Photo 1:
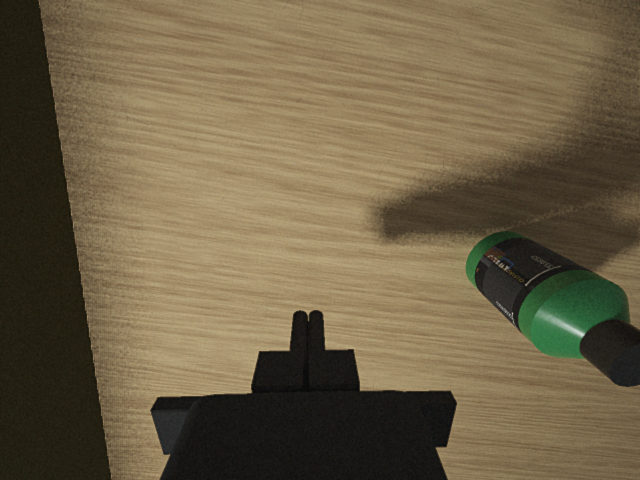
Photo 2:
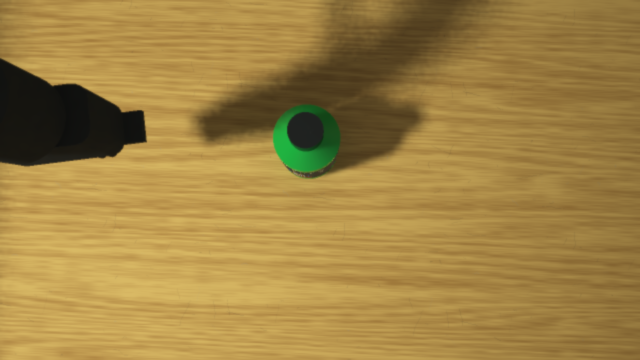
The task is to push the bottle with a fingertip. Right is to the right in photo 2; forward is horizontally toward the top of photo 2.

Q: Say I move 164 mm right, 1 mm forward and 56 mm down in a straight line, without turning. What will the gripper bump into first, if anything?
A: The bottle
